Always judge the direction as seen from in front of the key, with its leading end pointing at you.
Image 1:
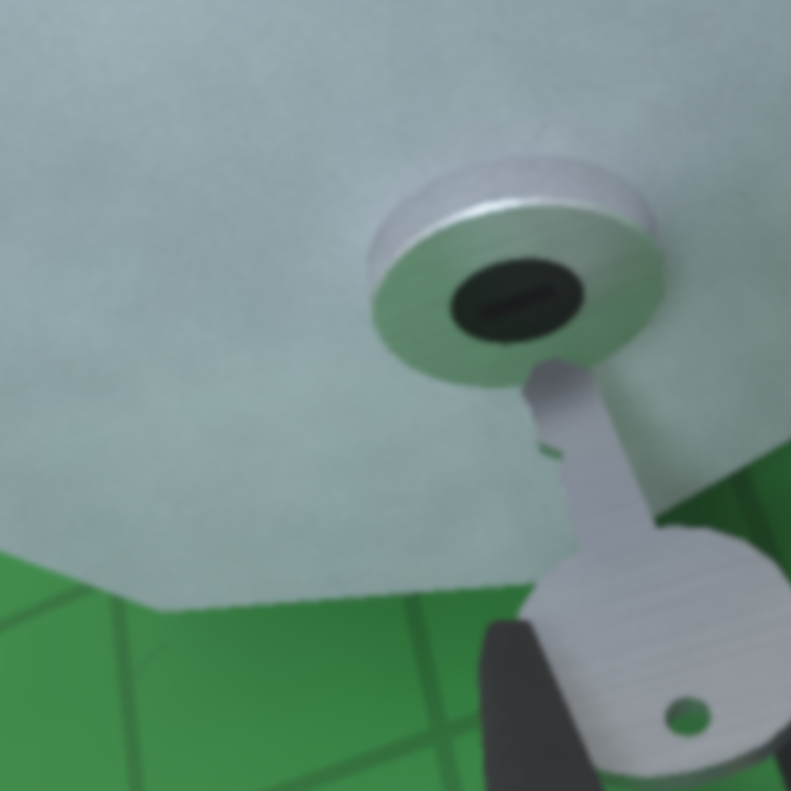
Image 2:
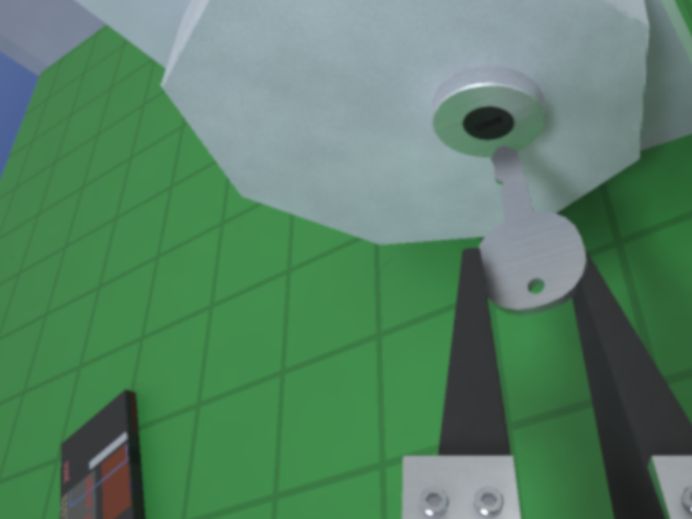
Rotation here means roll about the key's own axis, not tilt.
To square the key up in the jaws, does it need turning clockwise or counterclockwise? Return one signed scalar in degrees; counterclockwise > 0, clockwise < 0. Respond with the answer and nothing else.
+22

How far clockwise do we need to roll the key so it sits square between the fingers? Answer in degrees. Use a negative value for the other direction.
-22
